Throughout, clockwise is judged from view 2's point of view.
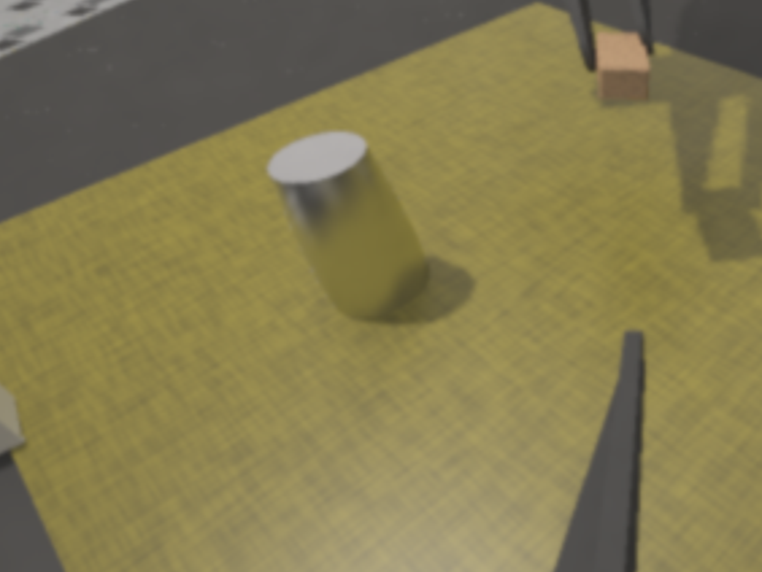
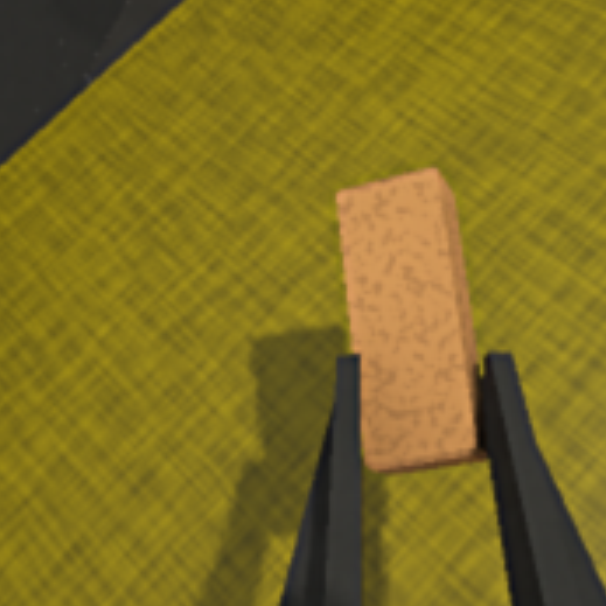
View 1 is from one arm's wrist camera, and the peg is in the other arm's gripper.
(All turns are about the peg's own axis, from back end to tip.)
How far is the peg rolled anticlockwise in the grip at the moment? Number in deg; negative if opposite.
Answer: 19
